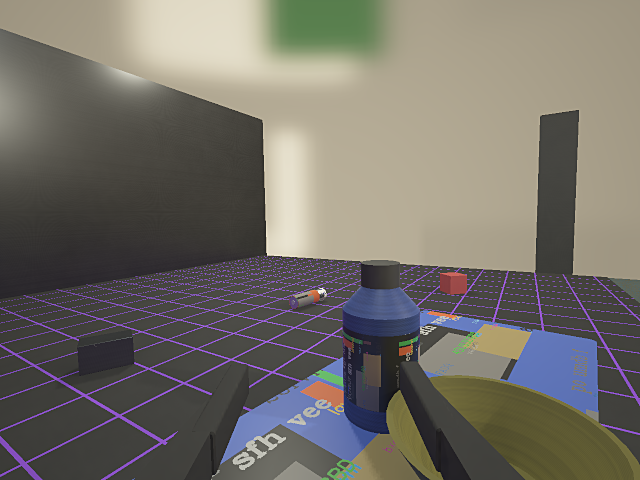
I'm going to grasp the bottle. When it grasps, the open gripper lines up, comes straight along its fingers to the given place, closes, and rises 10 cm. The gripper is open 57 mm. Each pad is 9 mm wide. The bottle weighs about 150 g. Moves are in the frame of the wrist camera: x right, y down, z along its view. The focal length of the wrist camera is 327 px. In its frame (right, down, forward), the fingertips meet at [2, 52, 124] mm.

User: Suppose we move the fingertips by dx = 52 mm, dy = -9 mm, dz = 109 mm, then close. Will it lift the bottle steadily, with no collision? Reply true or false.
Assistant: false

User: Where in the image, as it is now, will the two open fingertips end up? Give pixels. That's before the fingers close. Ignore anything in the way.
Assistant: [354, 300] and [434, 299]

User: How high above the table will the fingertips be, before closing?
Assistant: 85 mm

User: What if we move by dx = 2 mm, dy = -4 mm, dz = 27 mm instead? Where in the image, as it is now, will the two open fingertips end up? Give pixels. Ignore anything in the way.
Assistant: [266, 344] and [390, 343]

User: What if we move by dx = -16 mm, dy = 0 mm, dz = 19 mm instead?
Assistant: [222, 360] and [352, 357]

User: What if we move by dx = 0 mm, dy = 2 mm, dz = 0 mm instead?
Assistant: [249, 384] and [399, 382]

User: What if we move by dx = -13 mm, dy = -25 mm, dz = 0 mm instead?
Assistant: [214, 313] and [365, 310]

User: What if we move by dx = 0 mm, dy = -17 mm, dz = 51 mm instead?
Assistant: [269, 306] and [376, 304]

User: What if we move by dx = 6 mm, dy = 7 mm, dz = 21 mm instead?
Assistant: [272, 374] and [401, 372]

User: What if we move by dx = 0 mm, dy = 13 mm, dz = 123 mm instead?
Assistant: [284, 327] and [359, 325]
